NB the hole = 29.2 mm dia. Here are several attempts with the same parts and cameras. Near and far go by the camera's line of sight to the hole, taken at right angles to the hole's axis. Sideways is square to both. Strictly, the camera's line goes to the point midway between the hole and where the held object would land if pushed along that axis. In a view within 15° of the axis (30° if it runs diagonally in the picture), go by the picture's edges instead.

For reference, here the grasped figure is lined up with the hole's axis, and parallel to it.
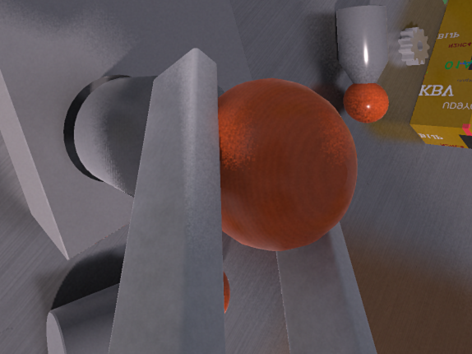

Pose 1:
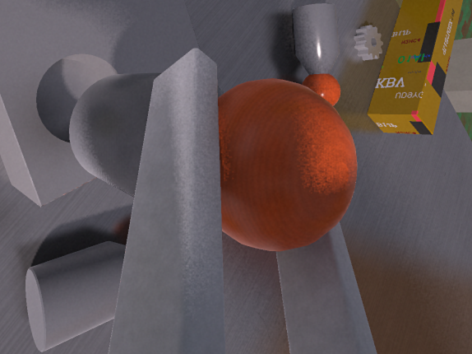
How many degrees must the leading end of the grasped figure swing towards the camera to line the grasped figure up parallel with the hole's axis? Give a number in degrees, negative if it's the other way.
0.1
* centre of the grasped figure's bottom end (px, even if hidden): [121, 126]

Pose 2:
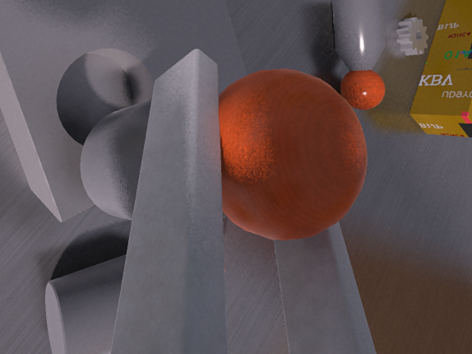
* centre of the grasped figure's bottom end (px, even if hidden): [132, 161]

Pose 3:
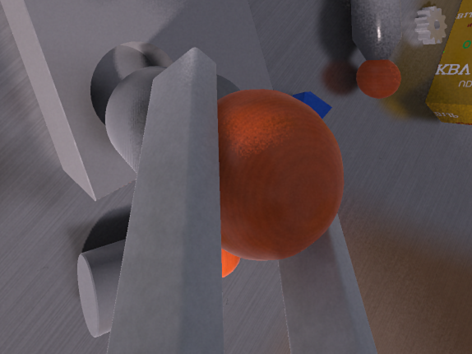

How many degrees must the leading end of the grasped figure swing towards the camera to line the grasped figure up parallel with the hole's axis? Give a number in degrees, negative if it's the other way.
6.3
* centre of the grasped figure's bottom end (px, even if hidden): [155, 115]

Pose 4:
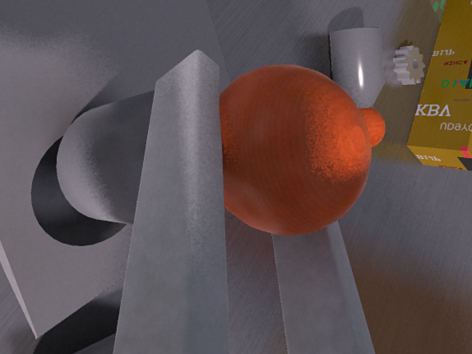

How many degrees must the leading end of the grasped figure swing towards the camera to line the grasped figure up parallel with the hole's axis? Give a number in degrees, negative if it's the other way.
-1.5
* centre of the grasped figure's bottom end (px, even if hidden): [110, 160]

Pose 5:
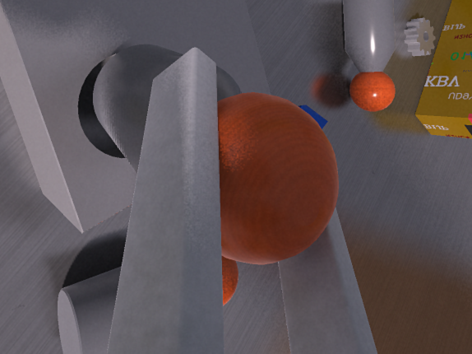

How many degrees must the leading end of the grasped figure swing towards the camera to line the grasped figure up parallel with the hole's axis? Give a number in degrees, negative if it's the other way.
5.9
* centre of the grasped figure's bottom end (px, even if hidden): [143, 93]

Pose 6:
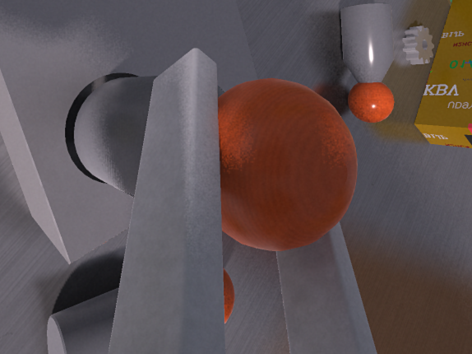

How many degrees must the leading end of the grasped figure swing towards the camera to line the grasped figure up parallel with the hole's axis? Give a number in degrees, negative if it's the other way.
0.0
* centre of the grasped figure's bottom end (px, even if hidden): [126, 129]

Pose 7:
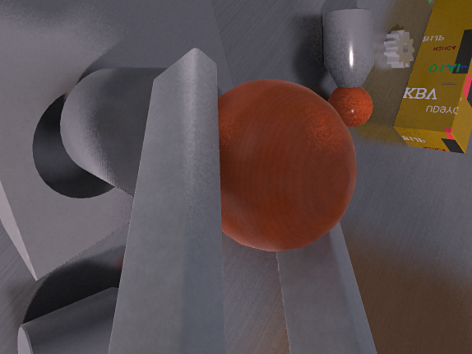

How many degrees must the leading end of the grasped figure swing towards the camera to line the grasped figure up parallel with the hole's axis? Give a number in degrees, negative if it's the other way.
-2.4
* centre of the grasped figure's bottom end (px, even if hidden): [113, 120]
